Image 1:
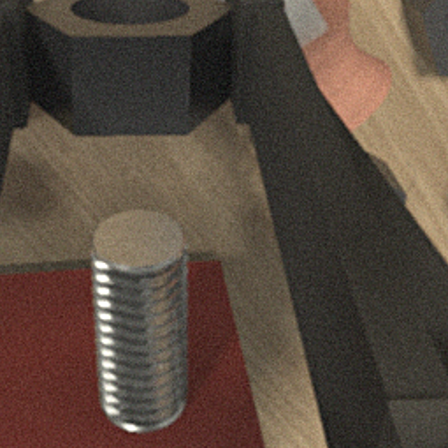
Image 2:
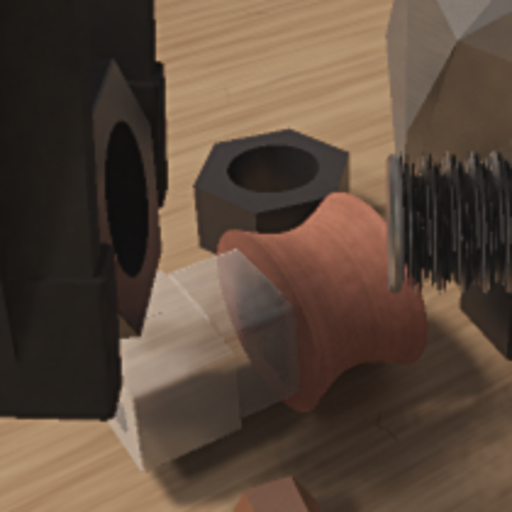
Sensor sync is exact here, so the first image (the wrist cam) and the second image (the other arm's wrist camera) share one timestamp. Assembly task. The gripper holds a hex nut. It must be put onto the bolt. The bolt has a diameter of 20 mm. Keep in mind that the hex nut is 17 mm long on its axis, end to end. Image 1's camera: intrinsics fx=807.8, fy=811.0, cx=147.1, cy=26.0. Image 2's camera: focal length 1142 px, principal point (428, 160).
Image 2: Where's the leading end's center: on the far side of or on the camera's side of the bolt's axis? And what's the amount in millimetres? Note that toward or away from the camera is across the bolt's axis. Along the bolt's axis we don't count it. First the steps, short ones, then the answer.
Image 2: leading end at (128, 198), bolt at (388, 223)
Image 1: leading end at (130, 98), bolt at (138, 236)
Let g be the gap along the axis, d the offset away from image 2's camera, and s the offset downward in image 2
s ≈ -4.0 mm
In image 2 it looks 34.1 mm out along the axis: 1.0 g + 0.03 d = 34.1
In image 1 it looks -0.6 mm across the axis (right is positive): 0.81 d - 0.59 s = -0.6
Solving: g = 34.2 mm, d = -3.7 mm
=> 3.7 mm to the camera's side
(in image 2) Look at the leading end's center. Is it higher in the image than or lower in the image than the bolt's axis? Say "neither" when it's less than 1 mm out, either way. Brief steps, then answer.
Leading end at (128, 198), bolt at (388, 223)
Gap along the axis ≈ 34.3 mm
Pushed straight on, it lands at (388, 193)
Its miss has a component of 29.9 px up in the image
Scale that way ≈ 7.4 px/mm
Offset = 29.9 / 7.4 = 4.0 mm
=> higher
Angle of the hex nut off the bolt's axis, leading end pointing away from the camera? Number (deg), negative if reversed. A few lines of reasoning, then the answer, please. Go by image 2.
If it were straight, the hex nut would be seen about 101° from end-on
It's seen about 105° from end-on
Its tail end leans 105 - 101 = 4° away from the camera, so its leading end points towards the camera
=> -4
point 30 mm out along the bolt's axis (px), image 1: (134, 105)
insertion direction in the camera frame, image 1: [0.02, 0.92, 0.39]
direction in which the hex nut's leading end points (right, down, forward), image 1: [0.00, 0.95, 0.30]
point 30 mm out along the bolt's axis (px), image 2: (166, 228)
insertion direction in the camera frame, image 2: [1.00, -0.02, 0.07]
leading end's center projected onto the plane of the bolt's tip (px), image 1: (135, 254)
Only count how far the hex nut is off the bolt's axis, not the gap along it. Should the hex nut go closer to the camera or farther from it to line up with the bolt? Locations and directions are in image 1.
Farther
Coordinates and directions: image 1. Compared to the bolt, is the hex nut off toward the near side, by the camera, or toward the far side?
Toward the near side, 5.5 mm.
